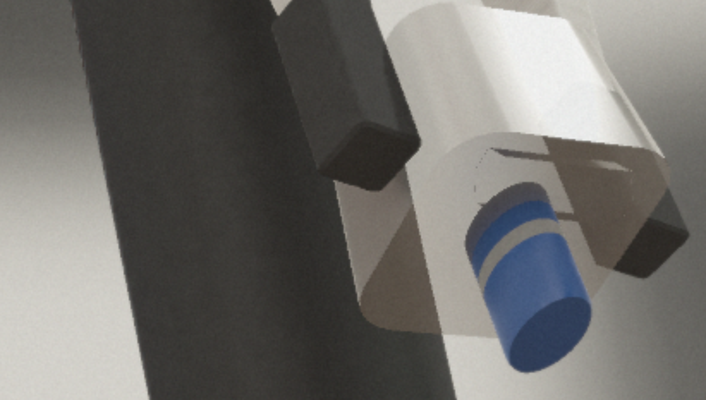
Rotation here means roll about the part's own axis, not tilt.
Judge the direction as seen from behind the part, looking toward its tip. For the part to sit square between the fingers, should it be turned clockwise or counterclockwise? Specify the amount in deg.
Counterclockwise, 13 degrees

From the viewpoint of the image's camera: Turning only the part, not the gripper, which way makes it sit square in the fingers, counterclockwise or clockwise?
Clockwise

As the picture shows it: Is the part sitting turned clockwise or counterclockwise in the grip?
Counterclockwise
